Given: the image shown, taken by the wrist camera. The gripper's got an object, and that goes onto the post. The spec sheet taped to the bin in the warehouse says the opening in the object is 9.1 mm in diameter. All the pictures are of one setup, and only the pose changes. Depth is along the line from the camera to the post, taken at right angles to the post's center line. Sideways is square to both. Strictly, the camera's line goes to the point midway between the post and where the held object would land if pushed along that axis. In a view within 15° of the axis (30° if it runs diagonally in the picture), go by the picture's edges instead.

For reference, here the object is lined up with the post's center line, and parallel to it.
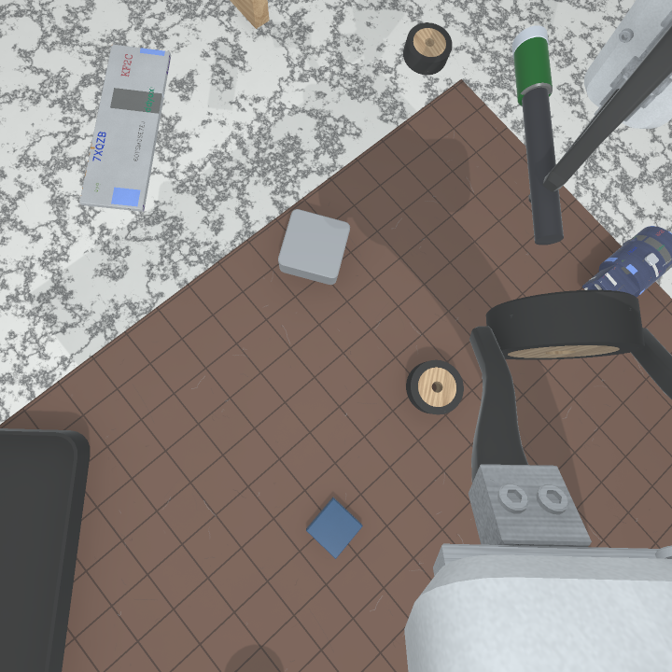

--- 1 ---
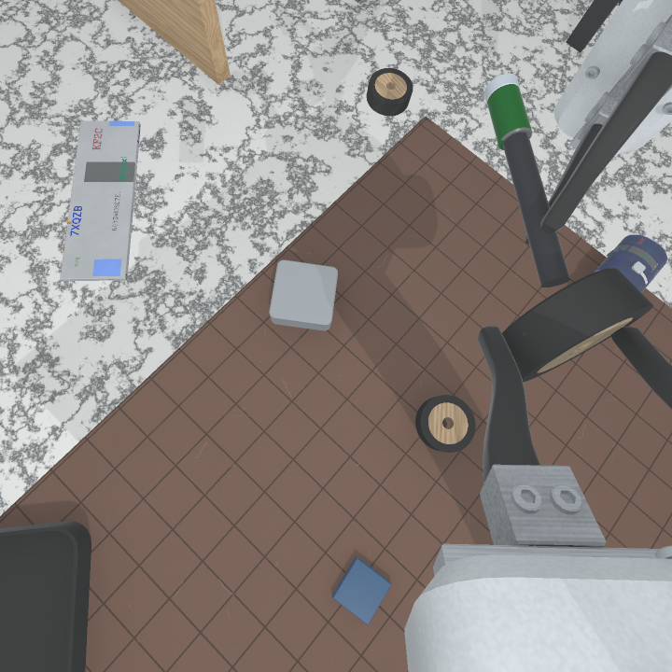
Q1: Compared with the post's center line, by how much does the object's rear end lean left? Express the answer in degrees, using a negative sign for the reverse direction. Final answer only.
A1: -22

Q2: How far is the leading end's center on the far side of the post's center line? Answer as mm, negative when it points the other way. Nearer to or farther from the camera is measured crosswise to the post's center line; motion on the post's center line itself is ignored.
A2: +2.9

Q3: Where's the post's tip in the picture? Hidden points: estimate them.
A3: [555, 282]

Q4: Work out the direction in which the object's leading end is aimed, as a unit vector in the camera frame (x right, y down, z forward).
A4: [-0.42, -0.81, 0.41]
